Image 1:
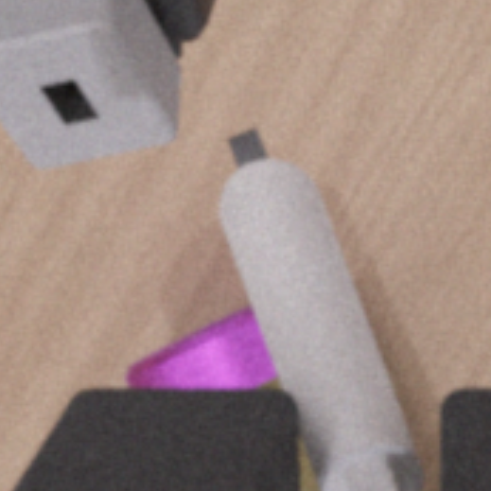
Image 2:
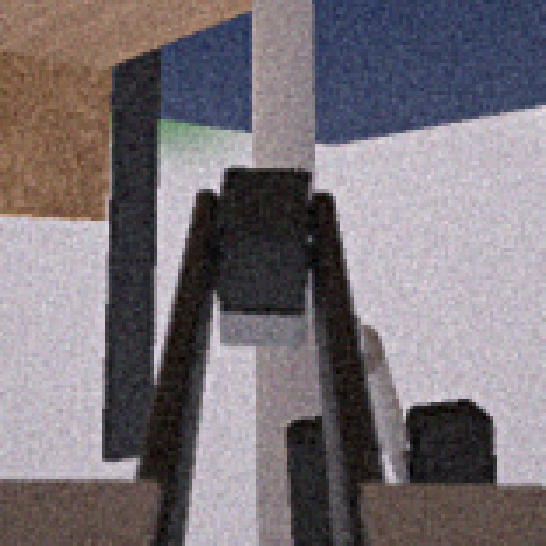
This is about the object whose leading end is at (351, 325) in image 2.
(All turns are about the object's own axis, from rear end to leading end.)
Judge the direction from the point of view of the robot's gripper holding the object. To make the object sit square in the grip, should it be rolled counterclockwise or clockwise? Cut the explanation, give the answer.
Clockwise

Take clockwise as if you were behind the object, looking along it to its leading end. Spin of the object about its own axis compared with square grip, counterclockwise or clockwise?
Counterclockwise

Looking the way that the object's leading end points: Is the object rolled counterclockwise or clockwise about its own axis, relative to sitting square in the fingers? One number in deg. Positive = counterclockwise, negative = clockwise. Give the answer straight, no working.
11

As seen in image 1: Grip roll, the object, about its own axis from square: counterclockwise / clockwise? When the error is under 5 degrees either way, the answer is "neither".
Counterclockwise
